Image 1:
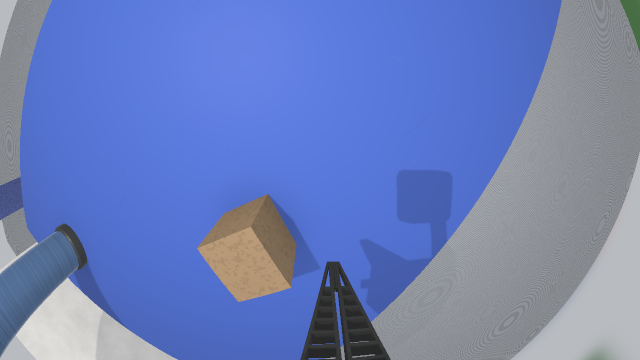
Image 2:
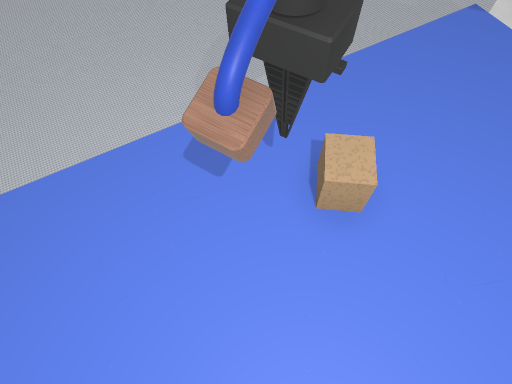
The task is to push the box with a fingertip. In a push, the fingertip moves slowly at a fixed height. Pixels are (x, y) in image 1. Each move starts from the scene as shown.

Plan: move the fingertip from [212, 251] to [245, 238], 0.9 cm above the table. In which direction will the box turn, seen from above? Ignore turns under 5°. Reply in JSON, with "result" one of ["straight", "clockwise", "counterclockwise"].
{"result": "straight"}

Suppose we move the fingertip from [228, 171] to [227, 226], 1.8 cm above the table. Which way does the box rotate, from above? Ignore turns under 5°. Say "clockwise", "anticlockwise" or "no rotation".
anticlockwise

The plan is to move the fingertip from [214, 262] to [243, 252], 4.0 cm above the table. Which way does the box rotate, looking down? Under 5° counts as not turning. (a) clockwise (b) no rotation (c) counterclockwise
b
